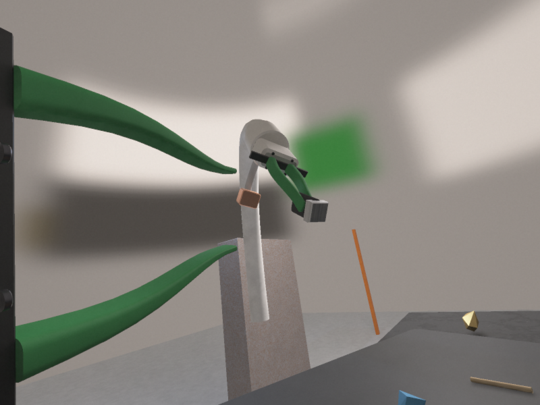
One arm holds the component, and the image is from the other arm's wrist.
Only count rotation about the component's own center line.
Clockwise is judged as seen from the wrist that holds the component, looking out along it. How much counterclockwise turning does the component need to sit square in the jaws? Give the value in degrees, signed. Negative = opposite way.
13
